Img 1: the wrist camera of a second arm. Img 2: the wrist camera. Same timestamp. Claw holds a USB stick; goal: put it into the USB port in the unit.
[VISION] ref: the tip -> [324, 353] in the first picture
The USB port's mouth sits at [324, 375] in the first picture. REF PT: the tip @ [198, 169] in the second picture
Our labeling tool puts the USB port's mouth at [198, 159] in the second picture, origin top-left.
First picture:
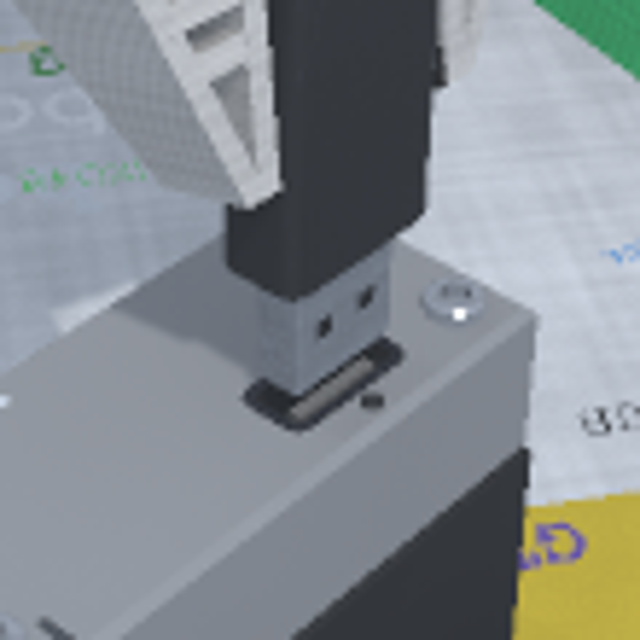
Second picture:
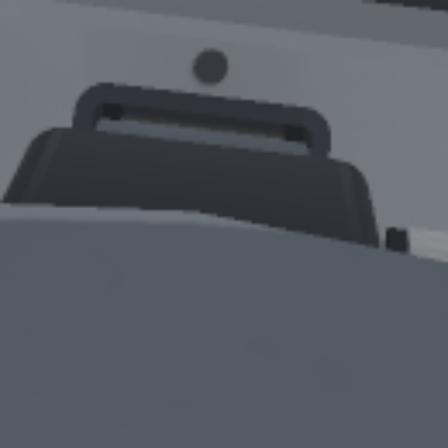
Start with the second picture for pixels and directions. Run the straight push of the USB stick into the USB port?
Yes. It's lined up and straight, so push it straight in.
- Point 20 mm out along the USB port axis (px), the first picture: [328, 184]
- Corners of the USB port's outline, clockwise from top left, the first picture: [252, 397], [350, 327], [395, 353], [298, 425]
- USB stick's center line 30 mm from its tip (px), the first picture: [331, 52]
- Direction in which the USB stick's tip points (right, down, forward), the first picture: [-0.13, 0.79, 0.60]
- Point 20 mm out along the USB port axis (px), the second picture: [186, 249]
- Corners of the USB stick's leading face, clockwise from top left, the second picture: [98, 117], [308, 142], [297, 221], [87, 196]
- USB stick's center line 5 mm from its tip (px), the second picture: [195, 189]
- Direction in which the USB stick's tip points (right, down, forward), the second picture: [-0.06, 0.00, 1.00]
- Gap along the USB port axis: 2 mm
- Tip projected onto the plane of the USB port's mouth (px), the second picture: [199, 159]
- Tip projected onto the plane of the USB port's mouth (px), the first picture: [324, 375]
